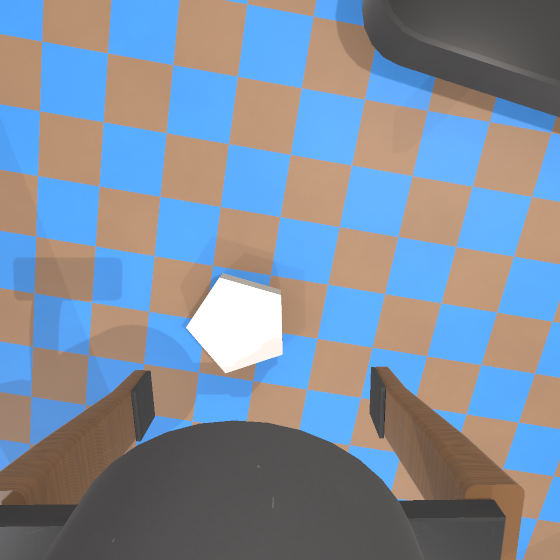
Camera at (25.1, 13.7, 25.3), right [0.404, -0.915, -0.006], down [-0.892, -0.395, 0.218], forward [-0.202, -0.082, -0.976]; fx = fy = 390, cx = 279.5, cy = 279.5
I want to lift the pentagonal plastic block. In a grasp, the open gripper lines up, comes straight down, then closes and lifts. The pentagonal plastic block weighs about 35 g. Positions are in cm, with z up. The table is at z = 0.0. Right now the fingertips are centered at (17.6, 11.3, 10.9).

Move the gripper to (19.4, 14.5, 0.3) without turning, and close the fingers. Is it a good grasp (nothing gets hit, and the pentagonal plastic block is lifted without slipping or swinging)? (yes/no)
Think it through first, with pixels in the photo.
Open fingertips: (168, 271) and (302, 269)
Their height above the table: 0.3 cm
Way in: clear.
The fingers overlap it by 1.1 cm from their tips.
They meet a corner or a slope.
That's too steep for friction to hold.
Answer: no
